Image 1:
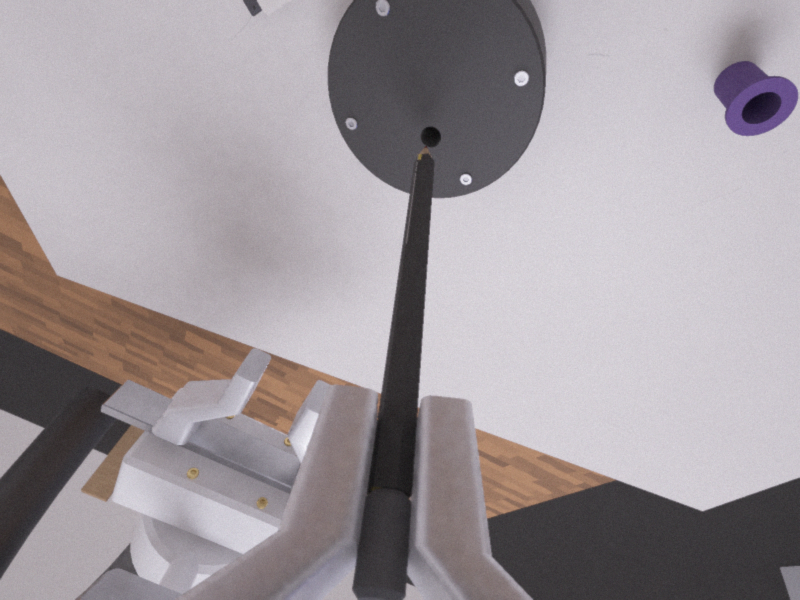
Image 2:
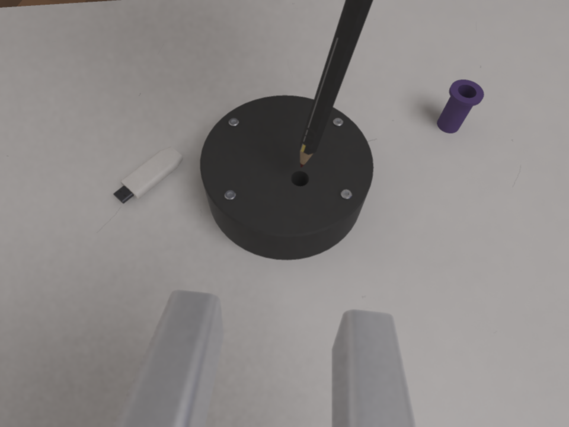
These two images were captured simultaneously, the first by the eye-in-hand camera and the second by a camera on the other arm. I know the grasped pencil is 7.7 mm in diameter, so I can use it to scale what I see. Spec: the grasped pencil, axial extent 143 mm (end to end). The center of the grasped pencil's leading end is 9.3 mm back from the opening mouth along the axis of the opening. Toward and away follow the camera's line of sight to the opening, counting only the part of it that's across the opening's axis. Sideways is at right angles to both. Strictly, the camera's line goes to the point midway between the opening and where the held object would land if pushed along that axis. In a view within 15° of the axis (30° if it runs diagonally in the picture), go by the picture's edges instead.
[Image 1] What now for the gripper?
Tilt the grasped pencil's rear end 9° left and 4° away from the camera, pivoting on its leading end. Then slide it straight in.
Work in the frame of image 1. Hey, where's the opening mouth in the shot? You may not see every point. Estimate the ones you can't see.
(430, 137)
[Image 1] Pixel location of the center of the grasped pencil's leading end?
(425, 147)
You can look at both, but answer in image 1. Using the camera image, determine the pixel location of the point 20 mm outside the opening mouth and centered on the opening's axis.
(419, 159)
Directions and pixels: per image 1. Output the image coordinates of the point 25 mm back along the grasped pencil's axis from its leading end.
(422, 179)
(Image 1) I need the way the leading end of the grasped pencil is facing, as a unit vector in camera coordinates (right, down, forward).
[0.09, -0.70, 0.70]
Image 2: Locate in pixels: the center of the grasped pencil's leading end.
(301, 166)
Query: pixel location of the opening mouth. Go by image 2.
(300, 178)
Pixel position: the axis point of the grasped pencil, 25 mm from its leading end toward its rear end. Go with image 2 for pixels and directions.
(315, 127)
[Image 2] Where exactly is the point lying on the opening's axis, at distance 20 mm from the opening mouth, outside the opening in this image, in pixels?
(302, 152)
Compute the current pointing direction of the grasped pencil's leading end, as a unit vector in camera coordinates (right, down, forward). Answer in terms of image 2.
[-0.18, 0.53, 0.83]
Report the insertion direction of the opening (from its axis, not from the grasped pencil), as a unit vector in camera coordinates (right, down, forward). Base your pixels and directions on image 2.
[-0.02, 0.48, 0.87]
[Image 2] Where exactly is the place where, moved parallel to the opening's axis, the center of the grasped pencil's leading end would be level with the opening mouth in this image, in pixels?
(300, 178)
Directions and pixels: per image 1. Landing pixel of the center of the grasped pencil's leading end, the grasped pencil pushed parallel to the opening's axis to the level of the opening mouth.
(430, 137)
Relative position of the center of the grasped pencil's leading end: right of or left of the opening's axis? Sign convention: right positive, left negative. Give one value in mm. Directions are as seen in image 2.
0
